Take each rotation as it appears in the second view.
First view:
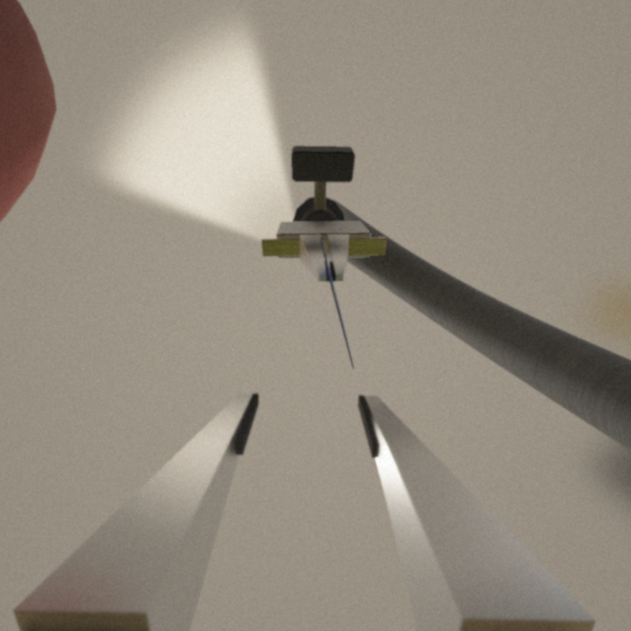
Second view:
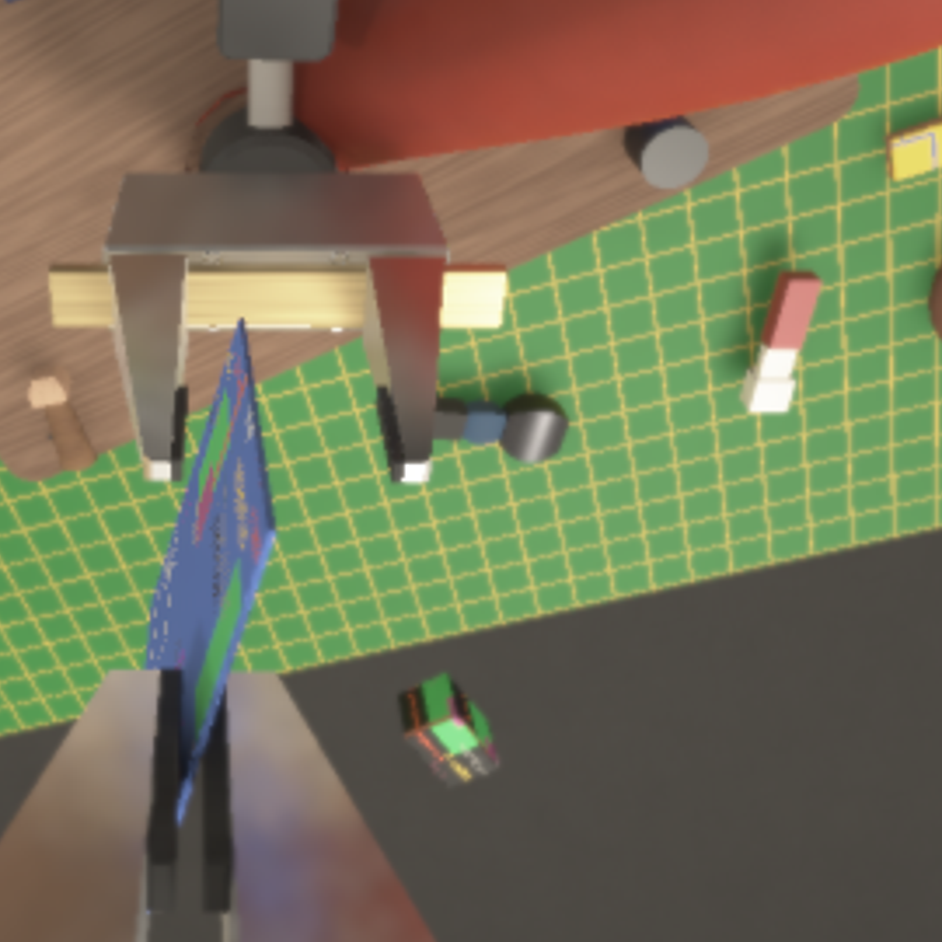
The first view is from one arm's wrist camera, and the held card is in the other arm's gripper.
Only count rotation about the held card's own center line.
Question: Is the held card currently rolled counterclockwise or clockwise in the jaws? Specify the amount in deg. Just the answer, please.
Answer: clockwise, 15 degrees
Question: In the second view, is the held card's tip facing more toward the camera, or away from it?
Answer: away
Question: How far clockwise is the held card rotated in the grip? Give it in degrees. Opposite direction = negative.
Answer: +15
